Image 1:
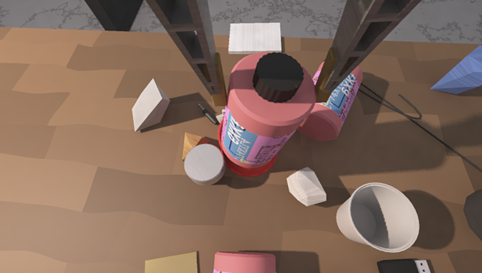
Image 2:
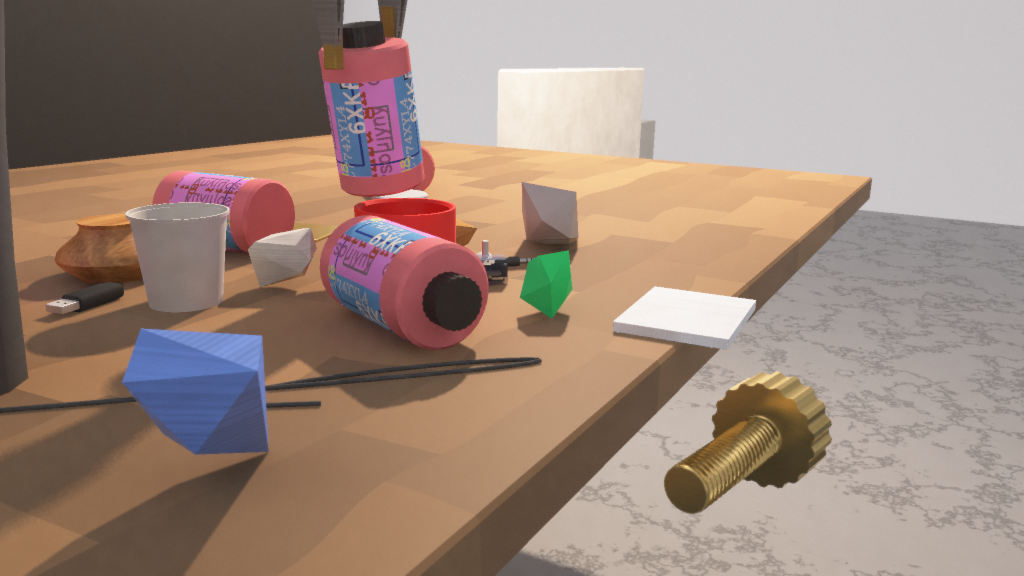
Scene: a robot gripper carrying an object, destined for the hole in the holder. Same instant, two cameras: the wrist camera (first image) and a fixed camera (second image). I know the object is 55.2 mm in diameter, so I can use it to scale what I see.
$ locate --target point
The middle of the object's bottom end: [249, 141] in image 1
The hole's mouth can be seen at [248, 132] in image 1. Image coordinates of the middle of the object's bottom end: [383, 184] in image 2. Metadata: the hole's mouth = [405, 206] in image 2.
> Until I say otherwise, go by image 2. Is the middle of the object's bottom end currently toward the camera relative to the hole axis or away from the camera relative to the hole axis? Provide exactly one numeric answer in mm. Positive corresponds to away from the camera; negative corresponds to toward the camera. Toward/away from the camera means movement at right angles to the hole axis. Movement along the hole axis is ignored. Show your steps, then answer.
Image 2: leading end at [383, 184], hole at [405, 206]
Image 1: leading end at [249, 141], hole at [248, 132]
Let g be the gap along the axis, d the offset away from image 2's camera, and s the offset to the right in image 2
s ≈ -14.2 mm
In image 2 it looks 14.6 mm out along the axis: 0.98 g + 0.18 d = 14.6
In image 1 it looks 0.3 mm across the axis (right is positive): -0.87 d - 0.5 s = 0.3
Solving: g = 13.5 mm, d = 7.8 mm
Answer: 7.8

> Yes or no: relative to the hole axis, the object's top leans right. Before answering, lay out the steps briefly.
Leading end at [383, 184]
50 mm back along its center line: [372, 108]
If it were straight, that would be at [381, 106]
The difference has a component of 9.1 px left
At about 1.58 px/mm, that's 9.1 / 1.58 = 5.8 mm
Its top leans asin(5.8 / 50) = 7° that way, so its leading end points right
Answer: no

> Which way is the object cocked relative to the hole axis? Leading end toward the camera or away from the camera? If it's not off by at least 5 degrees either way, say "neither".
away
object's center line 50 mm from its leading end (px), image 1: [260, 116]
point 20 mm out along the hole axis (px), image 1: [248, 123]
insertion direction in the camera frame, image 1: [0.05, 0.43, 0.90]
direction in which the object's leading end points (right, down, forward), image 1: [-0.14, 0.41, 0.90]
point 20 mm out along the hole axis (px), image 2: [404, 175]
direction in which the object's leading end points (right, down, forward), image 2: [0.08, 0.90, 0.42]
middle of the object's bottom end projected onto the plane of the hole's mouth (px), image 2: [383, 204]
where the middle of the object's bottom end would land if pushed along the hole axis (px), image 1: [249, 146]

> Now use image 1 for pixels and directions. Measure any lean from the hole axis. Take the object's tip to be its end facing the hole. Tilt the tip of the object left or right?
Right
